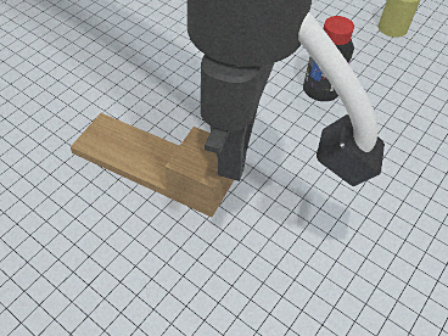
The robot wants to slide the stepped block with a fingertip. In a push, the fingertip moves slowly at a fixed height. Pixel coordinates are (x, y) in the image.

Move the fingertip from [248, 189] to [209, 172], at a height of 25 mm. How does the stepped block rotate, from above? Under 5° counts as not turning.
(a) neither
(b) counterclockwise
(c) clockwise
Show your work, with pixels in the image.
In the image, it goes mostly left.
The center of mass is at [177, 164]. Projected to the push's height, it's at [177, 159].
The push's line passes through the center of mass.
Pushing left, through the center of mass, slides it with almost no turn.
Answer: a
